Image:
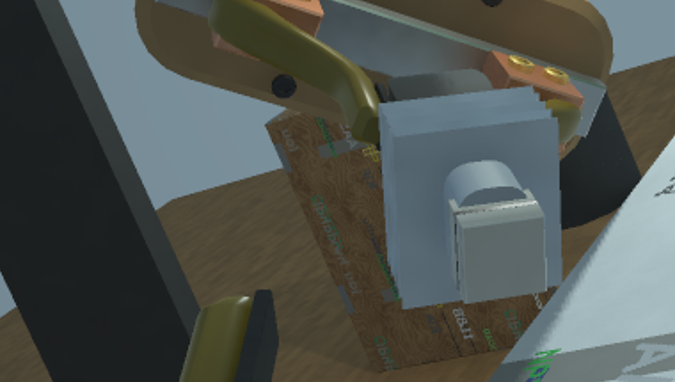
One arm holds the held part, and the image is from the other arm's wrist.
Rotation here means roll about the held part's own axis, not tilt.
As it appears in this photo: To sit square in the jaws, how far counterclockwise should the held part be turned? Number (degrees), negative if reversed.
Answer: -25
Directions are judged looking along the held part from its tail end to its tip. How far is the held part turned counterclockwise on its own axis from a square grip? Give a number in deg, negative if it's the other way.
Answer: -25
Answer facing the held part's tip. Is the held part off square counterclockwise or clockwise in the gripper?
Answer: Counterclockwise
